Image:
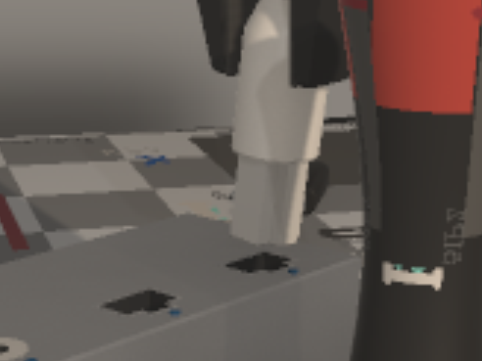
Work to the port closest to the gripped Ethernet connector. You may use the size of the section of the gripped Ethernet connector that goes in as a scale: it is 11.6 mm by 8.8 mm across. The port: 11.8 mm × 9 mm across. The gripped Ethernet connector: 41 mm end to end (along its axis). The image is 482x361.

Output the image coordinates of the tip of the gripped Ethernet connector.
[264, 237]
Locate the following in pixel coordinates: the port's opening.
[258, 262]
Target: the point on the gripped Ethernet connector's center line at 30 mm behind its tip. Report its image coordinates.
[285, 66]
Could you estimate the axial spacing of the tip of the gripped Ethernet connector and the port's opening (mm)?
4.6 mm
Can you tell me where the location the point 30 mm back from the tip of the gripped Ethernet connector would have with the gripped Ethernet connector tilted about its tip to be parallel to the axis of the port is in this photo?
[266, 65]
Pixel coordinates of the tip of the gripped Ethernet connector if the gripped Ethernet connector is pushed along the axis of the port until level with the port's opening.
[264, 261]
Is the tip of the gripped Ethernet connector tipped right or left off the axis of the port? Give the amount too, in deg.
Left, 6.3°
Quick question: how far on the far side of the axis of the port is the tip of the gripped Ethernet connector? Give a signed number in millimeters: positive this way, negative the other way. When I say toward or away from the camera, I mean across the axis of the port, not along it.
0.6
